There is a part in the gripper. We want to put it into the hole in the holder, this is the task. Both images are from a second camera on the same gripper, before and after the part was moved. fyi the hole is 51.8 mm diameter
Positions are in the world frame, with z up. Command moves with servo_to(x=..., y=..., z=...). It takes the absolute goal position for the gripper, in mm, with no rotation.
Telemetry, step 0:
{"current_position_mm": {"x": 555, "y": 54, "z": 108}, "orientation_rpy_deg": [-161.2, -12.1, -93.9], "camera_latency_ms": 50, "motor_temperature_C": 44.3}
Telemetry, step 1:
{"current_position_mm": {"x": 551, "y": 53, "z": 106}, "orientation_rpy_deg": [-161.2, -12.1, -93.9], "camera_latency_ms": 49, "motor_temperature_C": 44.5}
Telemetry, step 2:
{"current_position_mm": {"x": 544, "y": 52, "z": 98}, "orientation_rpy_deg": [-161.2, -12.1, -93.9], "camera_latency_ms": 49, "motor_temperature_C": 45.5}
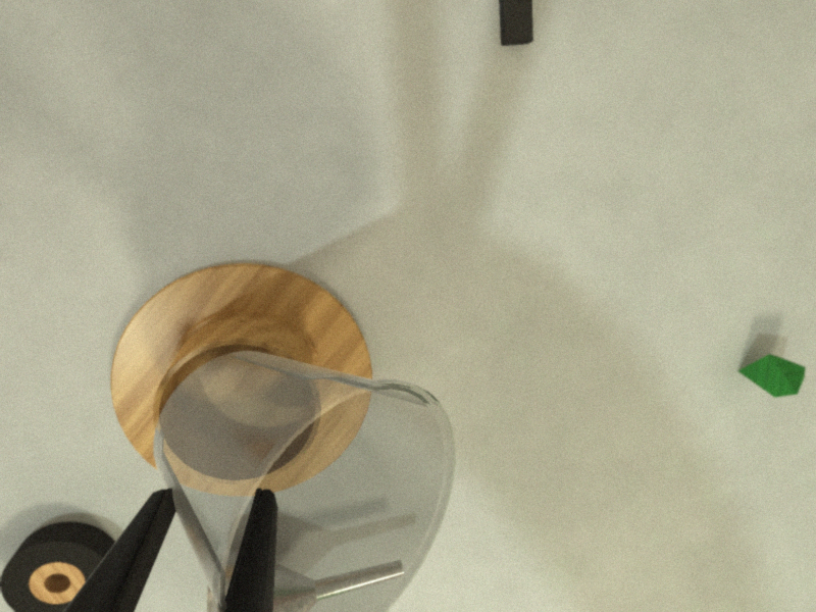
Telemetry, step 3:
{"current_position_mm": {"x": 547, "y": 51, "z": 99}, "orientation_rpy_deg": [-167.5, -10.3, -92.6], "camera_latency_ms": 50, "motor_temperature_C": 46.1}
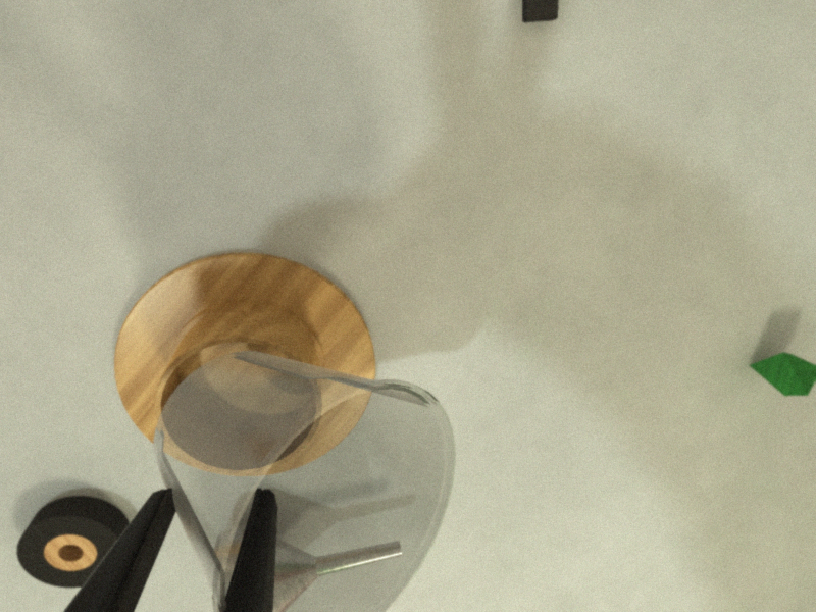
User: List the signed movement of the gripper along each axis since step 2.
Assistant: {"x": 3, "y": -1, "z": 1}

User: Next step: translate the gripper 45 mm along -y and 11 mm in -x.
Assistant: servo_to(x=536, y=6, z=99)

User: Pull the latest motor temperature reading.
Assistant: 46.1 C
